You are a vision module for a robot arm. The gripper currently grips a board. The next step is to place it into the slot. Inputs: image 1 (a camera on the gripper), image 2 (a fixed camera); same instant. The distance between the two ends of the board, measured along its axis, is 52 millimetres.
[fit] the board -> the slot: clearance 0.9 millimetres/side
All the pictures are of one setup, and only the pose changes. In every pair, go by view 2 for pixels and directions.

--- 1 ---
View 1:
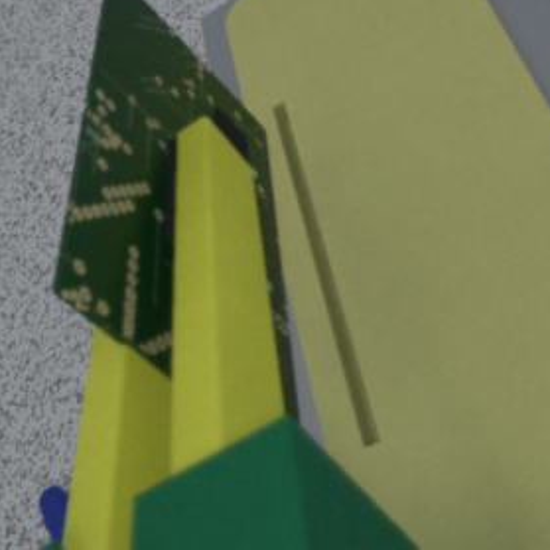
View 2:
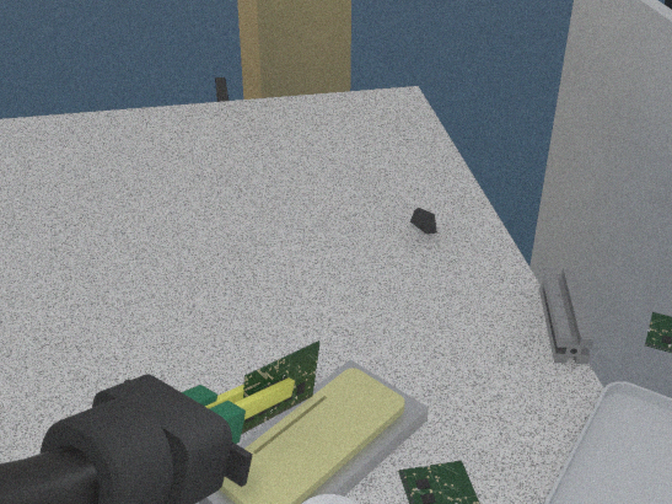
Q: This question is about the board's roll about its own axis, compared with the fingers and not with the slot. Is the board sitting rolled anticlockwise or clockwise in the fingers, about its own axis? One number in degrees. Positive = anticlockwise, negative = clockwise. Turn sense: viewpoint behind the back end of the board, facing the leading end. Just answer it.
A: -6
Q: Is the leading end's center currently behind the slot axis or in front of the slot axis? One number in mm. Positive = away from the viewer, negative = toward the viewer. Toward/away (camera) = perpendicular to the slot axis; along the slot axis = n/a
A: -9.8
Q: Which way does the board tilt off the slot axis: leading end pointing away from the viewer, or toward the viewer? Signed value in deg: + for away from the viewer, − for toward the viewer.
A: -11
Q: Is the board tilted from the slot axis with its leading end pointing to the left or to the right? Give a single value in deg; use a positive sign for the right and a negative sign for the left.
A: -8
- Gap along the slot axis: 21.6 mm

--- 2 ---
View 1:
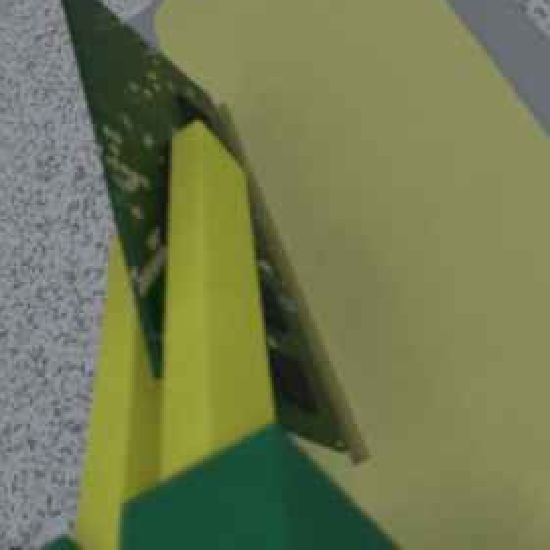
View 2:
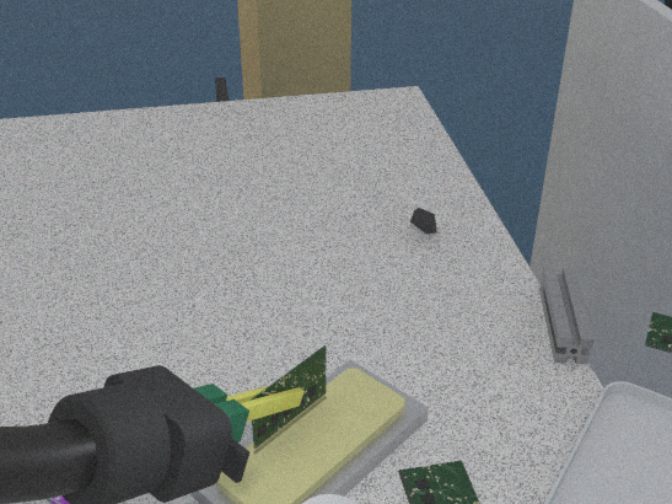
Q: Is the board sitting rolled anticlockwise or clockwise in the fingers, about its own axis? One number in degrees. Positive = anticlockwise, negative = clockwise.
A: 0
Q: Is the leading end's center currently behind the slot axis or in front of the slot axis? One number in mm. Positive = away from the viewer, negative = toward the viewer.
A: 0.0
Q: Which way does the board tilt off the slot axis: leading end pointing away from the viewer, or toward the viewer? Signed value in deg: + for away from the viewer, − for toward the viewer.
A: 0
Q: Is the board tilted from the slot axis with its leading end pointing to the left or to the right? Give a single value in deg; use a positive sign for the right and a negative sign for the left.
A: 0
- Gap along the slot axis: 4.8 mm

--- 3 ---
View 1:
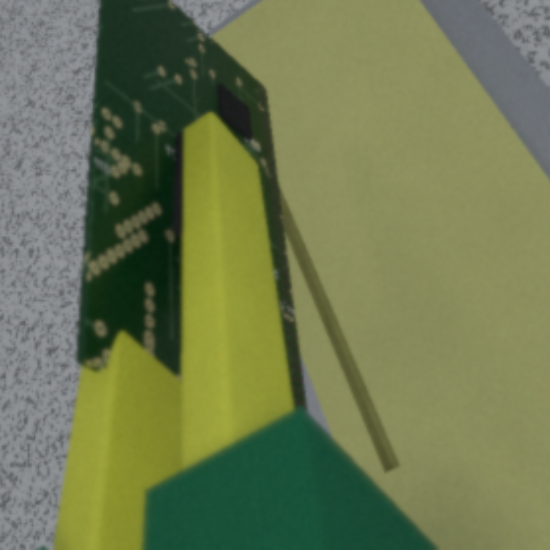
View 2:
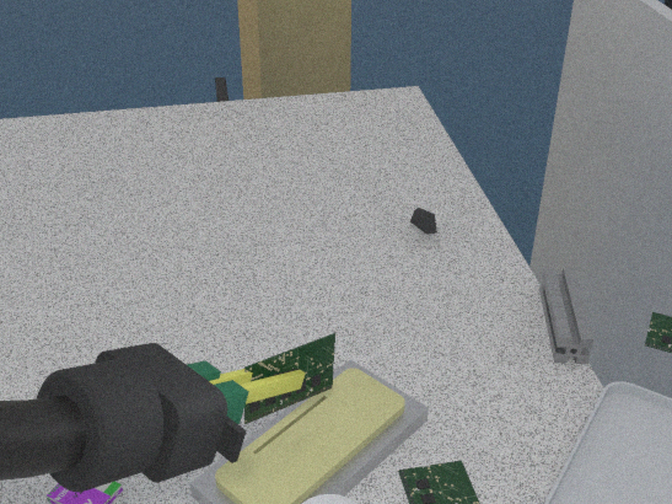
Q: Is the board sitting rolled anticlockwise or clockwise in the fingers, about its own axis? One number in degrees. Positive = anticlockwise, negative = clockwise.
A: -12
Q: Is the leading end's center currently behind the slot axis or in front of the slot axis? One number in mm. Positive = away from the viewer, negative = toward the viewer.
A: -10.6
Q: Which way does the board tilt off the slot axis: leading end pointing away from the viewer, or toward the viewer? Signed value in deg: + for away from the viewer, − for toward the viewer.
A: -7
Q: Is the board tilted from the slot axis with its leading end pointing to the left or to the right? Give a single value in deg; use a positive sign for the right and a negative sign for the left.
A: -3
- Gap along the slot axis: 31.9 mm

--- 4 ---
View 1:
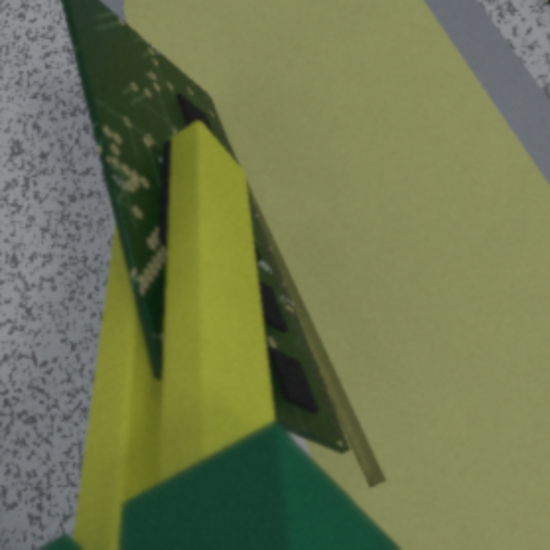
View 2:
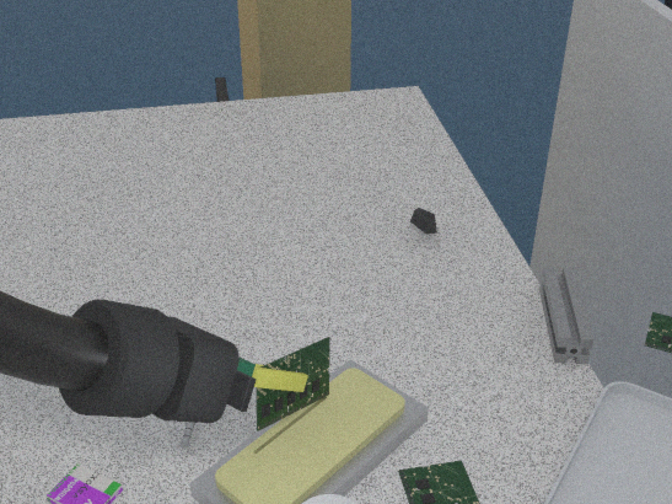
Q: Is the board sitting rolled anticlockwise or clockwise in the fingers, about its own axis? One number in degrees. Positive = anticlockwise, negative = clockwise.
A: 0
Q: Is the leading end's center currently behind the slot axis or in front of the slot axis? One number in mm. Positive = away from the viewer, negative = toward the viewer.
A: 1.5
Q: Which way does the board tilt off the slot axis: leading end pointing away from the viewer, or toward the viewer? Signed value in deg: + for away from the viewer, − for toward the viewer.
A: -17
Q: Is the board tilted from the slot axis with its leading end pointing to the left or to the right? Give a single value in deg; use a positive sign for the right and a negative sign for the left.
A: -2
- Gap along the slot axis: 11.6 mm
